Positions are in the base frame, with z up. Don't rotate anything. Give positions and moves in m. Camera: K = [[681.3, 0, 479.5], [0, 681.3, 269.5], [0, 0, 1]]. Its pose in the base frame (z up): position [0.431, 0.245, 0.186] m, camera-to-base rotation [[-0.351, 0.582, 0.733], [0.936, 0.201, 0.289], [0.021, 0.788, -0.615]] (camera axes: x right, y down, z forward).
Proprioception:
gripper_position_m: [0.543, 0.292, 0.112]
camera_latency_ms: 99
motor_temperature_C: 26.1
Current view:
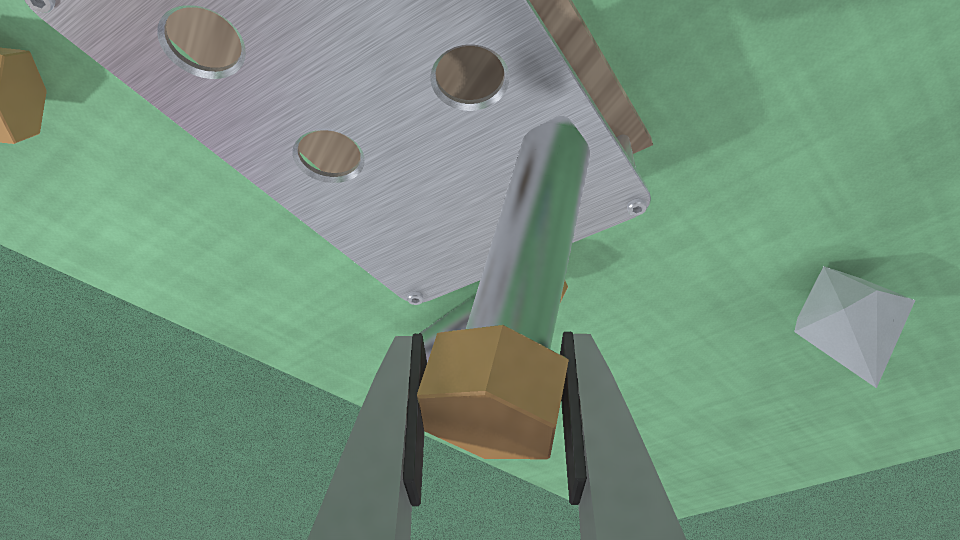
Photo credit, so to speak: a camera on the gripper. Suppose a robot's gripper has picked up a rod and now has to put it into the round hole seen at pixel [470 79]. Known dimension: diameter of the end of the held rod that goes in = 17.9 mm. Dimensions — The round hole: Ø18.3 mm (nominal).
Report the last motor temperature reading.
26.1 C

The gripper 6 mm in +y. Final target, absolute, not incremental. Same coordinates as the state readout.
[0.543, 0.298, 0.112]

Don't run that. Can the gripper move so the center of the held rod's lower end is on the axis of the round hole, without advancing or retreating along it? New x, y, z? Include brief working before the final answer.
Now at [0.543, 0.292, 0.112]
Move by [0.001, -0.026, 0.000]
x: 0.543 + 0.001 = 0.544
y: 0.292 - 0.026 = 0.266
z: 0.112 + 0.000 = 0.112
Answer: [0.544, 0.266, 0.112]
